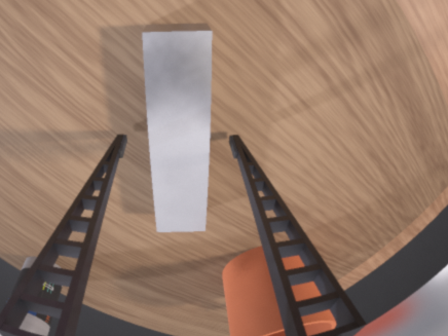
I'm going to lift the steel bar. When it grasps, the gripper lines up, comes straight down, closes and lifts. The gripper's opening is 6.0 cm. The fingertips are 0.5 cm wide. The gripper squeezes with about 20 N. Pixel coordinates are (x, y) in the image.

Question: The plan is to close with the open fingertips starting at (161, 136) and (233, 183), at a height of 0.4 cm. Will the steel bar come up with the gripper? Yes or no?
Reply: No
